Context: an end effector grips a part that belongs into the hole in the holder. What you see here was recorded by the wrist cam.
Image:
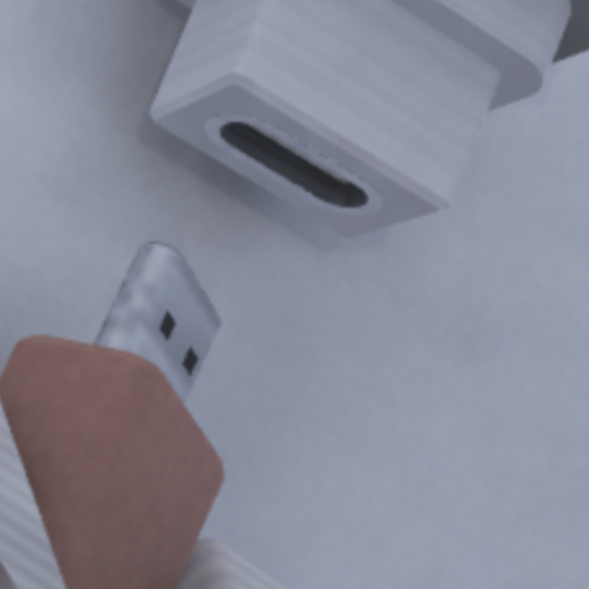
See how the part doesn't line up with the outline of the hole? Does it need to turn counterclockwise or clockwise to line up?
counterclockwise

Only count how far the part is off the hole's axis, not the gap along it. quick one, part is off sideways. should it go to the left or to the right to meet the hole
to the right

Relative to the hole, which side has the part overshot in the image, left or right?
Left

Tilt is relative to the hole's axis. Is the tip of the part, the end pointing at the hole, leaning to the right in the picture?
Yes

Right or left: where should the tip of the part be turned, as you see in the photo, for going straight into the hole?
left

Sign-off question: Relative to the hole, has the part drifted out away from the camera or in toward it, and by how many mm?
In toward the camera, 2 mm
